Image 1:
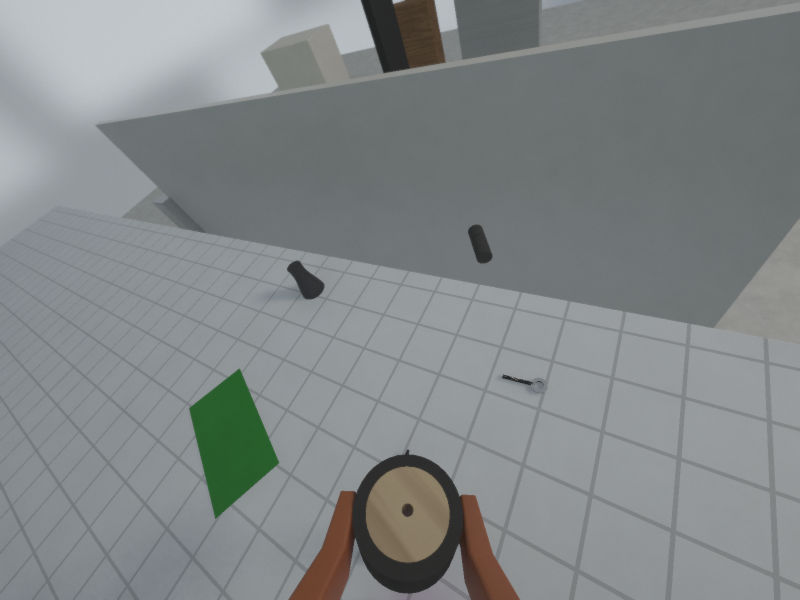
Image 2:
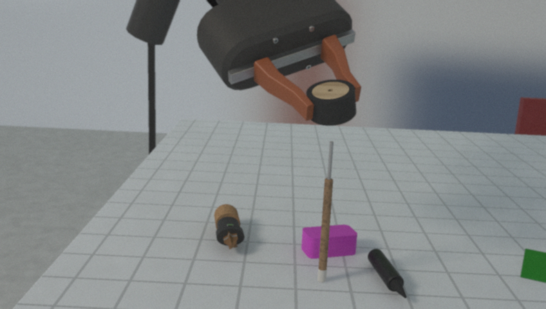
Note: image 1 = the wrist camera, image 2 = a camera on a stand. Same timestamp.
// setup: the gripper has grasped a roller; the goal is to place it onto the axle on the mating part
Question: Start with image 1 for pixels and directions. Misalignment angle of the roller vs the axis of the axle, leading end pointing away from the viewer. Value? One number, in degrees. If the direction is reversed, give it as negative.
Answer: 14.8
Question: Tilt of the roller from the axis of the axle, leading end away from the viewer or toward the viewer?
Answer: Away
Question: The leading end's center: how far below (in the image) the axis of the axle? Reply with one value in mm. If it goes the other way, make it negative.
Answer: 1
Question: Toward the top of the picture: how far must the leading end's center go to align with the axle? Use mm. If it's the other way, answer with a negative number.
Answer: 1
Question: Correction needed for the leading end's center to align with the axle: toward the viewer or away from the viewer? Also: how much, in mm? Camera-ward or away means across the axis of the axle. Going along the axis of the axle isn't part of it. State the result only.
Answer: 0 mm
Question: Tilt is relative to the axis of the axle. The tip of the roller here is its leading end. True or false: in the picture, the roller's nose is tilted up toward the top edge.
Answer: False
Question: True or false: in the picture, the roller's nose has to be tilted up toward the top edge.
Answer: True
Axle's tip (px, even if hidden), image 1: [421, 528]
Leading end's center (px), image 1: [407, 528]
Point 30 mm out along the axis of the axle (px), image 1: [400, 523]
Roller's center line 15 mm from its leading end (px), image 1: [407, 516]
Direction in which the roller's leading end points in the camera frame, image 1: [0.00, 0.76, 0.65]
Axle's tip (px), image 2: [331, 141]
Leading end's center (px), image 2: [332, 114]
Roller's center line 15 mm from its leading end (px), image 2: [331, 97]
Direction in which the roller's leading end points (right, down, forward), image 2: [0.13, 0.83, 0.54]
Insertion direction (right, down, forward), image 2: [-0.04, 0.97, 0.26]
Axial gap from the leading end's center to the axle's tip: 22 mm
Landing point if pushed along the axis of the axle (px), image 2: [330, 141]
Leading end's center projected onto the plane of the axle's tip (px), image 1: [422, 531]
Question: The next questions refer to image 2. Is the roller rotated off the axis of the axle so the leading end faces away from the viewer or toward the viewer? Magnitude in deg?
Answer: Away, 19.0 degrees
